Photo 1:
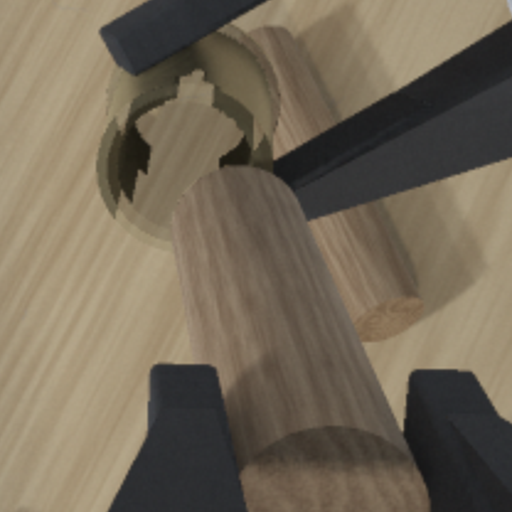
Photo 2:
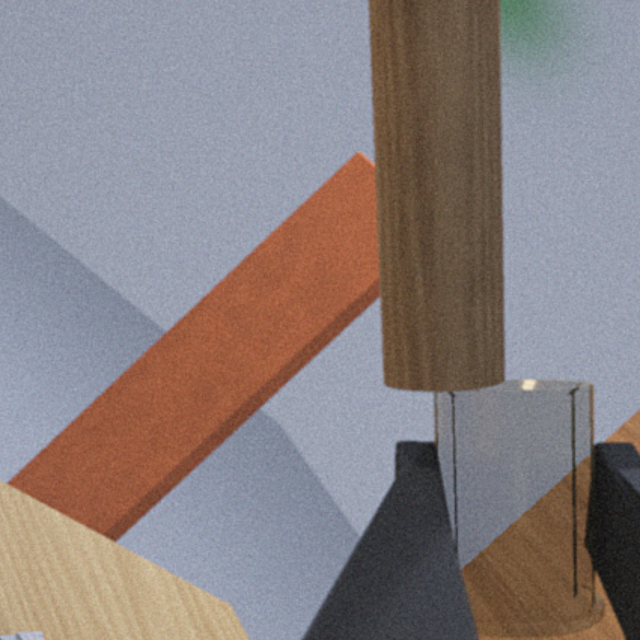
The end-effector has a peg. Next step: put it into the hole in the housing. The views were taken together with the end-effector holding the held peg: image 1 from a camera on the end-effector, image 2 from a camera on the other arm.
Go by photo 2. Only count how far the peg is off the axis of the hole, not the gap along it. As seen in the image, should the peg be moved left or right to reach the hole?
Right
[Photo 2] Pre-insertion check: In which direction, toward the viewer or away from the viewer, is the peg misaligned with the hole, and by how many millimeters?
Toward the viewer, 4.2 mm
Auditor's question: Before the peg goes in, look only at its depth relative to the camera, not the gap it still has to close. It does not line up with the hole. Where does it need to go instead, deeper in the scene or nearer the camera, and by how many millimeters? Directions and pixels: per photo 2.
Deeper in the scene, 4.2 mm
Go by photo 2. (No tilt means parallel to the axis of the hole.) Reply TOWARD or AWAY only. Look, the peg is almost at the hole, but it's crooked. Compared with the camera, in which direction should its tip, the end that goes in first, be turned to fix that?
TOWARD
